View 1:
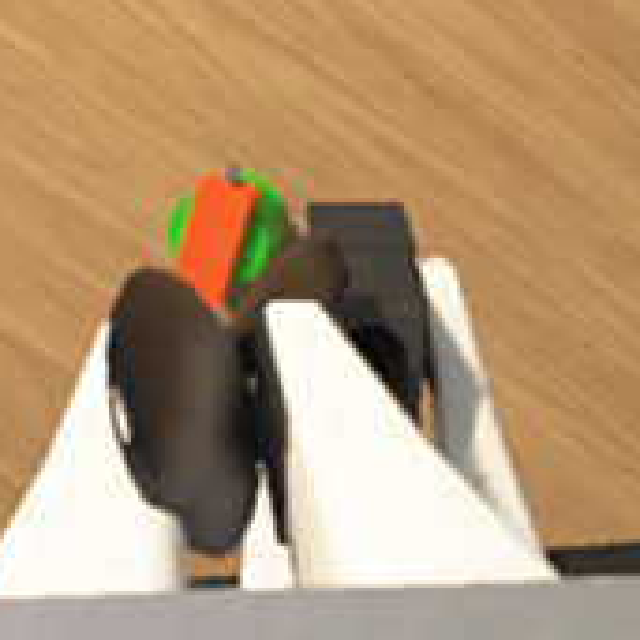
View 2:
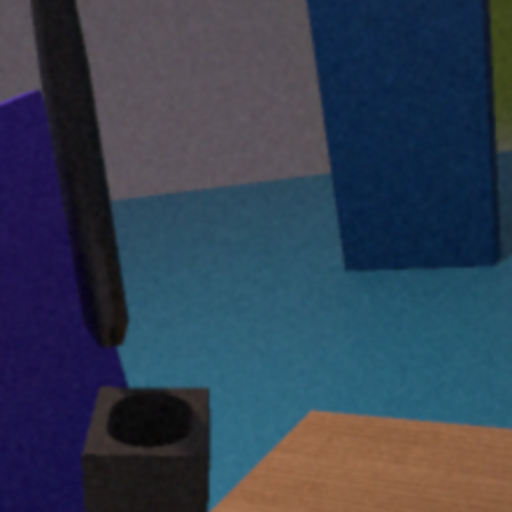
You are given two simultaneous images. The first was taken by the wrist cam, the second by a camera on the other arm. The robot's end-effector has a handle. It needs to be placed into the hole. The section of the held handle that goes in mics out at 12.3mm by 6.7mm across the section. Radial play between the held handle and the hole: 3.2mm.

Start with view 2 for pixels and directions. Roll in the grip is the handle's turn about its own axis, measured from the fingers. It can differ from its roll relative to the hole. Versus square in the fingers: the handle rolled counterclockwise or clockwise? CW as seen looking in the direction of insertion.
Counterclockwise

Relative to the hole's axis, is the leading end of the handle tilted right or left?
Right

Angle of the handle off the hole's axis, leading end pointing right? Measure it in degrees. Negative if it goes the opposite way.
7.7

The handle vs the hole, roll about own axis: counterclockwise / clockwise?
Counterclockwise

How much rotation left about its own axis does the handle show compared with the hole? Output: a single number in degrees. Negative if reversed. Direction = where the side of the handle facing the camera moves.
-23.1

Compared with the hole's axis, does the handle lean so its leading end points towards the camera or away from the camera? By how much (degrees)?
Towards, 10.5 deg

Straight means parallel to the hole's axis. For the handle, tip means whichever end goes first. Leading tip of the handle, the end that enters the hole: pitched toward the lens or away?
Toward the lens

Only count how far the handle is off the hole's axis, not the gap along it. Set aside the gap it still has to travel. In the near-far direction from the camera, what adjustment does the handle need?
Move it nearer the camera.
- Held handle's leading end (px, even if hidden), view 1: [327, 260]
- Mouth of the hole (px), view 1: [371, 373]
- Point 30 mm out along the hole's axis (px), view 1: [382, 444]
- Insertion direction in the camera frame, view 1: [0.11, -0.29, 0.95]
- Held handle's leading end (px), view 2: [109, 344]
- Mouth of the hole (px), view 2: [150, 418]
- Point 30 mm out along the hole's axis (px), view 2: [148, 223]
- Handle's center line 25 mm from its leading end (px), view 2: [85, 197]
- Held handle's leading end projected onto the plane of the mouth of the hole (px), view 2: [110, 362]
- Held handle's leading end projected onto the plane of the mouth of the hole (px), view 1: [326, 255]

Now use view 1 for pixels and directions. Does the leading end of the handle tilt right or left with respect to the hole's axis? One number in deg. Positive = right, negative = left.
7.1
